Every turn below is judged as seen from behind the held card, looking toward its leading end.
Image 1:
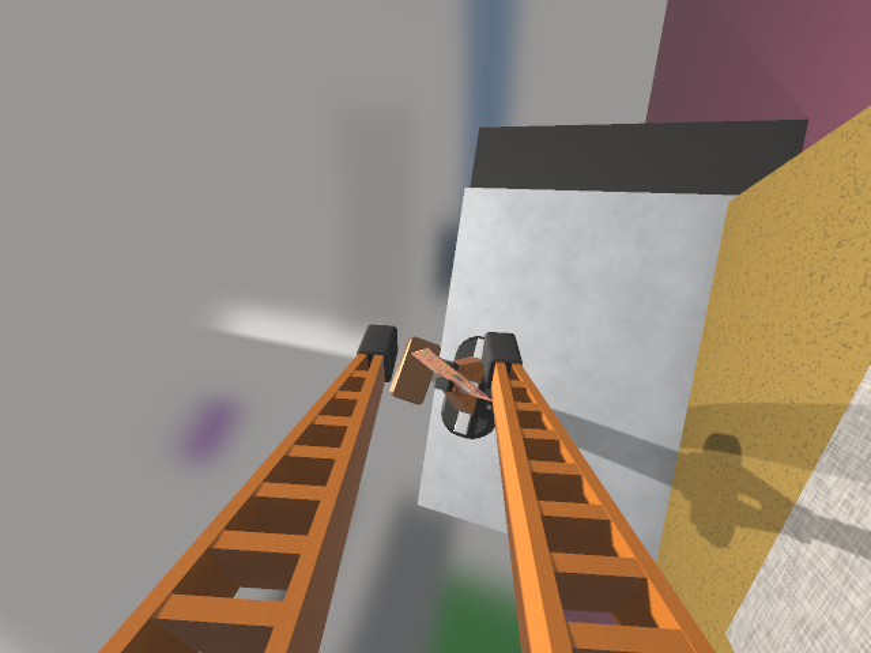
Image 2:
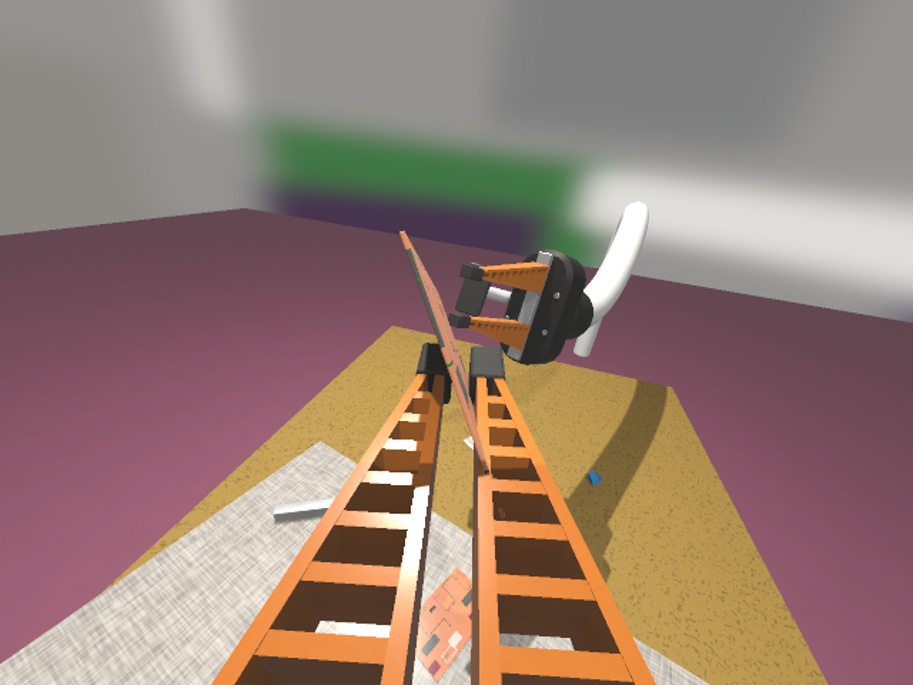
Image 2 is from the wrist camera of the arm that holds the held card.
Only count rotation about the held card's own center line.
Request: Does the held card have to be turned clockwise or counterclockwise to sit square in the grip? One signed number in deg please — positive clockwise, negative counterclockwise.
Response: 22.9

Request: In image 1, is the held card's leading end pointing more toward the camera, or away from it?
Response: toward

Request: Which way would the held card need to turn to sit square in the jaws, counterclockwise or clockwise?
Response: clockwise

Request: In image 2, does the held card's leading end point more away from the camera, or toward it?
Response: away
